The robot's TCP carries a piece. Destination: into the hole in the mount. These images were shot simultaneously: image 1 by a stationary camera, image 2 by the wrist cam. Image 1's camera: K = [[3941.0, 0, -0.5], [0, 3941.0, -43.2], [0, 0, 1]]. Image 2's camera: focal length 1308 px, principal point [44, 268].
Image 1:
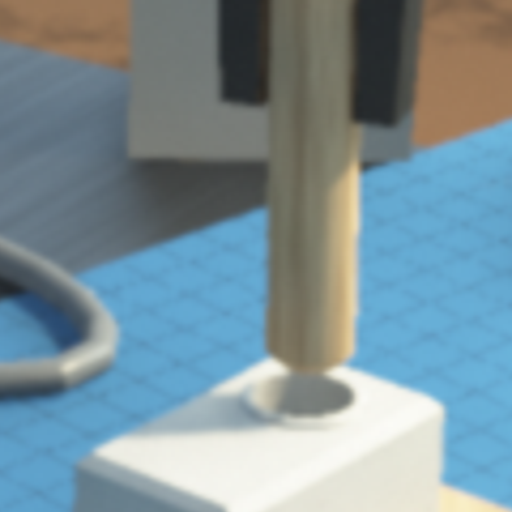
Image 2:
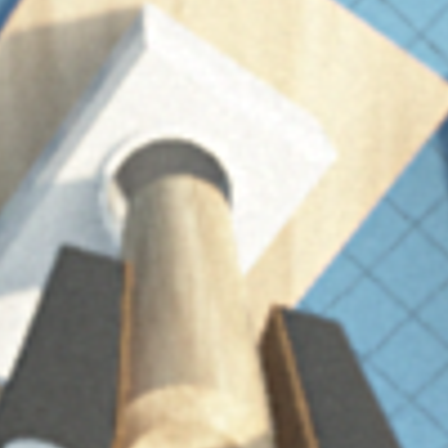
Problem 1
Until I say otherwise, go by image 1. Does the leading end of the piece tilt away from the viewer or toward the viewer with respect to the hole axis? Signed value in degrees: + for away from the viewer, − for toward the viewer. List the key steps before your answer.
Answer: If it were straight, the piece would be seen about 65° from end-on
It's seen about 65° from end-on
Its tail end leans 65 - 65 = 0°
Answer: 0
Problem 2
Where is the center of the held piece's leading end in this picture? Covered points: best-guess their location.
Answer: [309, 360]
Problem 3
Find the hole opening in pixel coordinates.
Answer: [303, 394]
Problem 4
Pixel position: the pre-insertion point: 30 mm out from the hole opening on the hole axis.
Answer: [308, 219]
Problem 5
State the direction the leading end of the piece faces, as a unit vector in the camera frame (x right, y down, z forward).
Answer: [0.01, 0.95, 0.33]
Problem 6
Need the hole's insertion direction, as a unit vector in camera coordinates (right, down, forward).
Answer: [0.00, 0.94, 0.33]
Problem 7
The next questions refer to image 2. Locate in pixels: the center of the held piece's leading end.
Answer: [177, 225]
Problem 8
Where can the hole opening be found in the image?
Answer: [170, 198]
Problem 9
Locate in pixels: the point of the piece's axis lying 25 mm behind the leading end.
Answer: [179, 287]
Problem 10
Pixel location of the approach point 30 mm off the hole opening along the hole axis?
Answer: [174, 269]
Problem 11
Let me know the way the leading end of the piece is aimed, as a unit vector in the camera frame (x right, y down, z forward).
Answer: [0.08, -0.31, 0.95]
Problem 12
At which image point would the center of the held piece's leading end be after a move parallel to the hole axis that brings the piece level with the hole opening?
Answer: [176, 210]
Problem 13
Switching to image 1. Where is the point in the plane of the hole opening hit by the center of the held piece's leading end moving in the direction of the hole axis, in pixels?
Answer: [308, 399]
